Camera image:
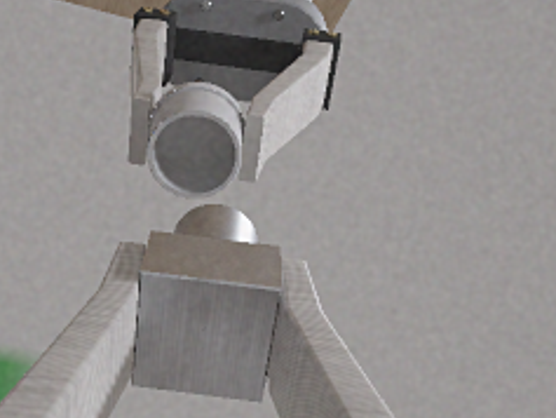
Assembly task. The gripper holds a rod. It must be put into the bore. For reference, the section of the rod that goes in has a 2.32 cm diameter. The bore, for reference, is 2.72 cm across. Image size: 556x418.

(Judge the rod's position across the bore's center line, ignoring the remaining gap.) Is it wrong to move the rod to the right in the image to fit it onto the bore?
Yes
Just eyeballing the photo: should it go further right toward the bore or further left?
It should go further left.
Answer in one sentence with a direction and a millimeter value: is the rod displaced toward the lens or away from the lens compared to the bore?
It is displaced 4 mm away from the lens.
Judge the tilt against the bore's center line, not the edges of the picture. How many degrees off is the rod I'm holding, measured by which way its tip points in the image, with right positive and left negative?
2°
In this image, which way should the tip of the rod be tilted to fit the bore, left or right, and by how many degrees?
Left, 2 degrees
